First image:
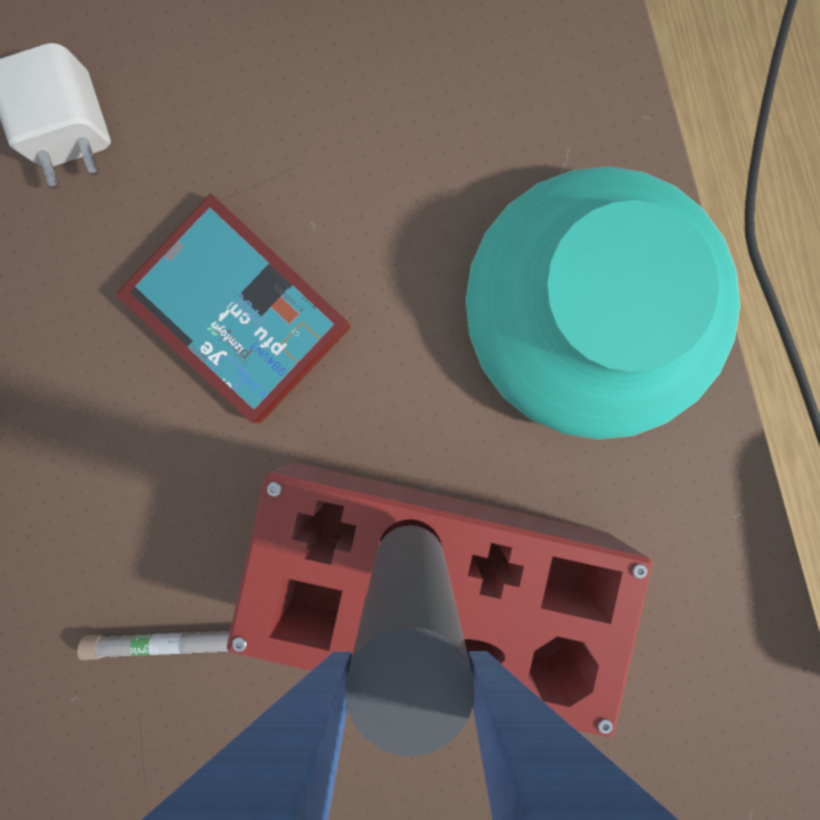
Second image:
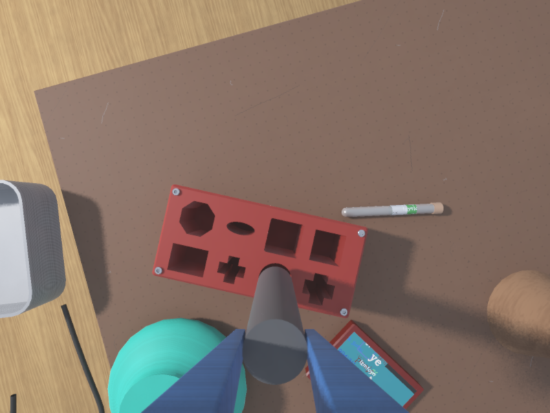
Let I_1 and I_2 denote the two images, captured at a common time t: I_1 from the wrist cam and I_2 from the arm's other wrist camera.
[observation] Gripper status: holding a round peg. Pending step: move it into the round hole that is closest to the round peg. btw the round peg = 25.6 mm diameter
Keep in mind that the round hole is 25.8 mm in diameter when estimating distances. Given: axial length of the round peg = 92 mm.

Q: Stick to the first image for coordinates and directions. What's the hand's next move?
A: It's lined up and straight, so guide it straight in.
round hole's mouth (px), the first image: (410, 551)
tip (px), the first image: (410, 560)
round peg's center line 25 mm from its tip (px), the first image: (410, 582)
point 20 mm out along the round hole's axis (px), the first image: (410, 566)
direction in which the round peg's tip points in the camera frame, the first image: [0.00, 0.00, 1.00]
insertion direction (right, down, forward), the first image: [0.00, 0.00, 1.00]
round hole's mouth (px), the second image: (274, 279)
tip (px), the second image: (274, 284)
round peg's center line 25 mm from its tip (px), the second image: (274, 295)
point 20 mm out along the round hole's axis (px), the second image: (274, 287)
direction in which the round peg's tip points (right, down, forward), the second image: [0.00, 0.00, 1.00]
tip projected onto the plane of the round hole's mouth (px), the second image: (274, 279)
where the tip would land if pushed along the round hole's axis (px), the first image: (410, 551)
